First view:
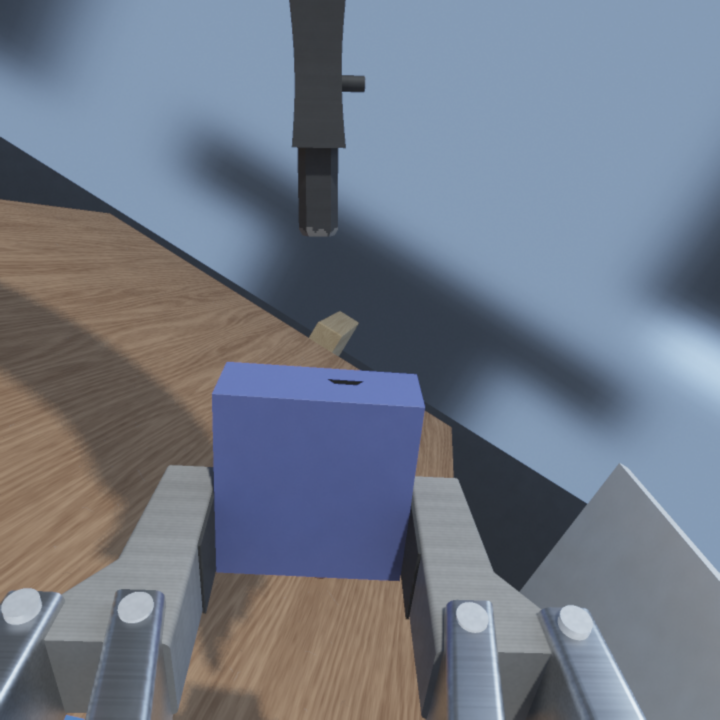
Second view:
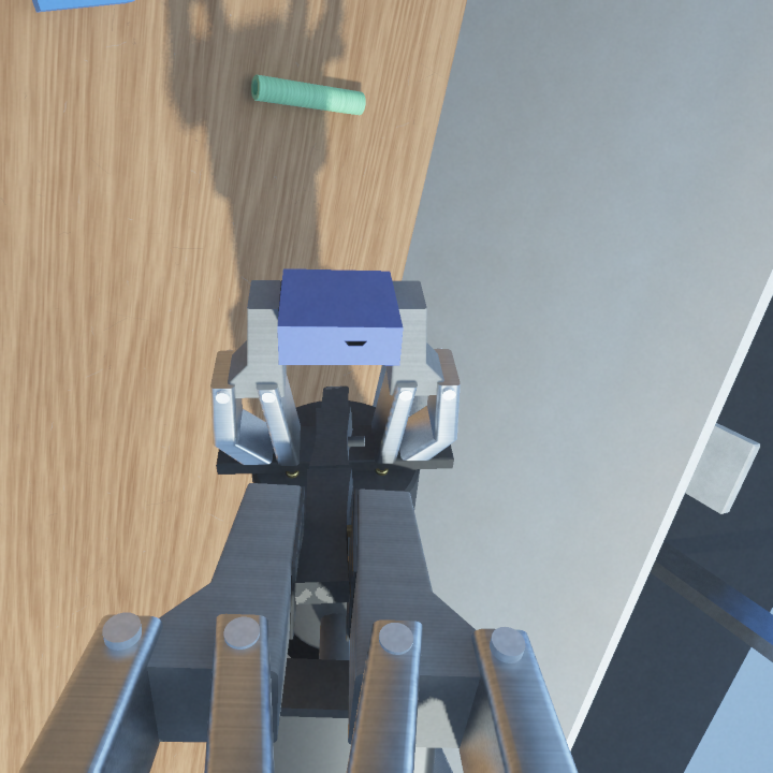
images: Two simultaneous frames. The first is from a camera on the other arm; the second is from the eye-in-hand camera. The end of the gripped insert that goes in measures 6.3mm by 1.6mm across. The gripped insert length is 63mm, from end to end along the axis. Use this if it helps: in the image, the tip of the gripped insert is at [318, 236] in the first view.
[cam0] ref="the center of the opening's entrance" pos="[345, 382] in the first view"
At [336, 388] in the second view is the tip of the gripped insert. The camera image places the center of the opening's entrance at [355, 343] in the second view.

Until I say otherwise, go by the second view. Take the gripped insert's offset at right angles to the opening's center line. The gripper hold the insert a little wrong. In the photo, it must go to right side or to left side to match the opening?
Right side
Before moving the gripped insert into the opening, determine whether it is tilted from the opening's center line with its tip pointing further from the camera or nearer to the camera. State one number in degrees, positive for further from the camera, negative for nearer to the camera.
+4
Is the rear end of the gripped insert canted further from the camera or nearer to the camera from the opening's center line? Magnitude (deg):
Nearer, 4 deg
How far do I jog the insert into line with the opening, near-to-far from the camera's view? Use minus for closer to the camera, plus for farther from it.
+2 mm
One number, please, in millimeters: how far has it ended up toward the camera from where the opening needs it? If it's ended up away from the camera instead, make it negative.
+2 mm
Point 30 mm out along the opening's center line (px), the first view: [359, 208]
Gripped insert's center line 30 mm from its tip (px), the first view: [317, 22]
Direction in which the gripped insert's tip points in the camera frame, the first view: [-0.02, 0.93, 0.36]
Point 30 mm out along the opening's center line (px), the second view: [361, 406]
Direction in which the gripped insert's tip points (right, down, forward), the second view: [-0.03, -0.52, 0.85]
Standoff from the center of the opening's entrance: 25 mm
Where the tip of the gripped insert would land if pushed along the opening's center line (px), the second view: [334, 337]
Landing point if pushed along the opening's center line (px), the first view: [311, 375]
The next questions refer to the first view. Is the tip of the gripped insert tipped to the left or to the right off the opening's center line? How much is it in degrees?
Right, 4 deg
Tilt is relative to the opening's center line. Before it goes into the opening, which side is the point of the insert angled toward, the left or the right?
It's angled toward the right.
